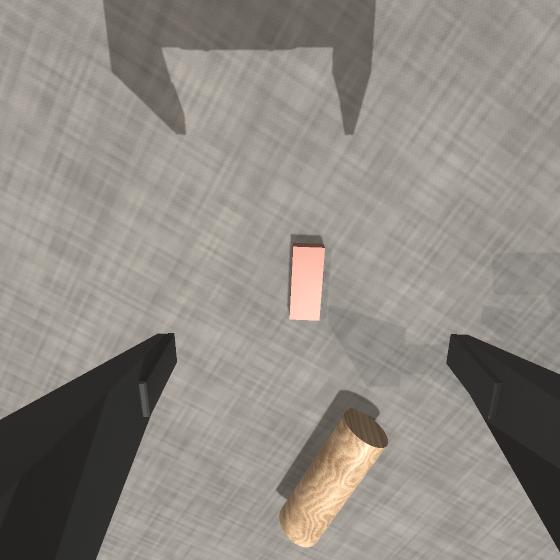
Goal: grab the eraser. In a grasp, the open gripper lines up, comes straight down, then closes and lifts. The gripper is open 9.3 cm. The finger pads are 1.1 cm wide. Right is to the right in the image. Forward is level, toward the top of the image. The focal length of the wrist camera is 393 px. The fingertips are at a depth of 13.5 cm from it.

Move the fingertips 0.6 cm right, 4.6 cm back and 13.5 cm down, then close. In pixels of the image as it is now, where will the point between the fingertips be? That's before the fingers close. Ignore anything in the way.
[305, 314]

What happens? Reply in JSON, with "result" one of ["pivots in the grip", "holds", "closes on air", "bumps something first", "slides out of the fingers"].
{"result": "holds"}

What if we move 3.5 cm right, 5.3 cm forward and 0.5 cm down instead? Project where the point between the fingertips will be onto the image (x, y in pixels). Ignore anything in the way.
[428, 189]

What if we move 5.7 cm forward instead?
[316, 177]

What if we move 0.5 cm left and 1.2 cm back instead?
[296, 378]

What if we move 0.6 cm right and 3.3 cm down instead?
[320, 310]

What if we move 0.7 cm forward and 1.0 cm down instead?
[310, 315]

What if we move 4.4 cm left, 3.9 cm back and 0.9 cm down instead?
[196, 424]

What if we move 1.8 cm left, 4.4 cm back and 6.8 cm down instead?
[268, 360]

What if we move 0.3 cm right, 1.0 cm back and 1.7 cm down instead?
[315, 350]
